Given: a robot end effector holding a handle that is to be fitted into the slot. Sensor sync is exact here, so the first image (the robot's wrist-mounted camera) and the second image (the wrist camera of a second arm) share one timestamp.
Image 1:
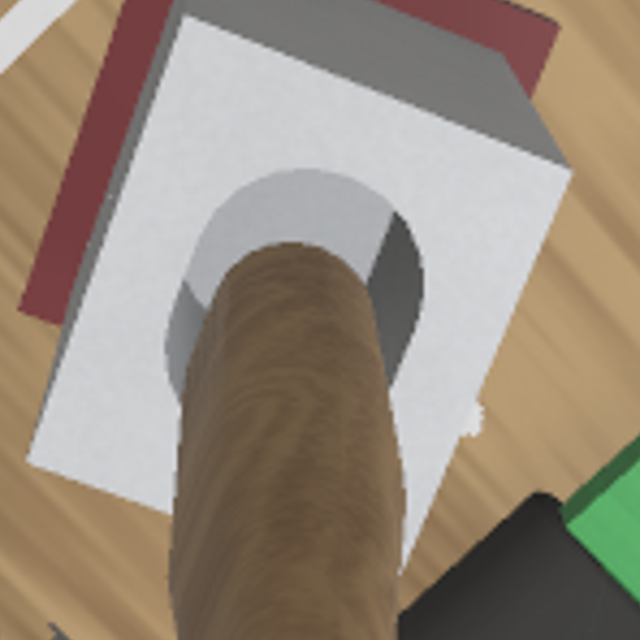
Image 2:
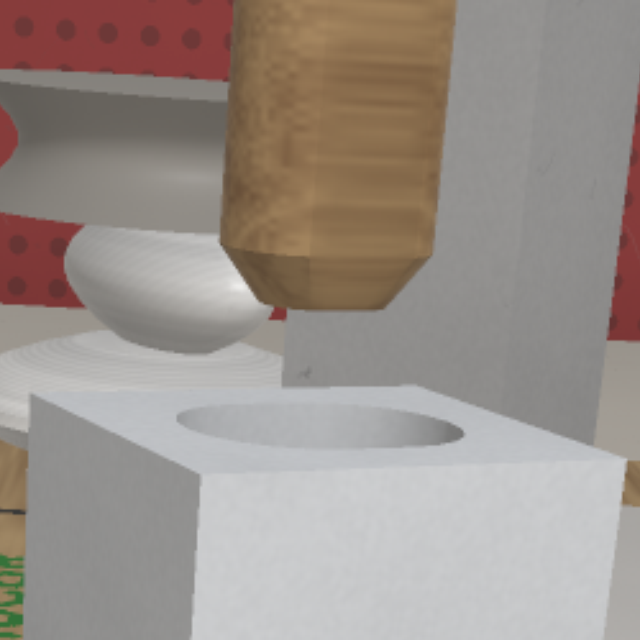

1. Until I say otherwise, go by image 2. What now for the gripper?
It's lined up and straight, so guide it straight in.
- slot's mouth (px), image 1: (294, 319)
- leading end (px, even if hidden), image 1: (277, 342)
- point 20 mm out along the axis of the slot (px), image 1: (299, 398)
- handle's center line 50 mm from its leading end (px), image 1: (289, 605)
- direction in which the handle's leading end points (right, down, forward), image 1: [-0.06, -0.42, 0.90]
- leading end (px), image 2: (322, 304)
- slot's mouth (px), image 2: (321, 424)
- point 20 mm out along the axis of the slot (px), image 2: (343, 140)
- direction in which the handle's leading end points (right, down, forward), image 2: [-0.07, 0.92, 0.39]
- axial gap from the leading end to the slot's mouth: 8.5 mm
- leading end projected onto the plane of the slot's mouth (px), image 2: (312, 421)
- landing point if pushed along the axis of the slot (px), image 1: (276, 311)
